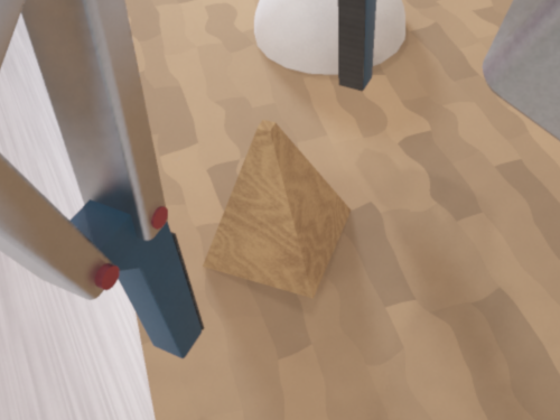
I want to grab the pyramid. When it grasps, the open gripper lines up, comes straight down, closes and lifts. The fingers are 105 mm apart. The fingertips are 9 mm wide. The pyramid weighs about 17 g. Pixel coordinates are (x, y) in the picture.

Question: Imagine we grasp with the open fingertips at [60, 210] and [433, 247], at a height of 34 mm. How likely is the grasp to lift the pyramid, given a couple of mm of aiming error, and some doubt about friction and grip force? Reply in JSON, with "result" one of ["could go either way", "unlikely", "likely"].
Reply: {"result": "unlikely"}
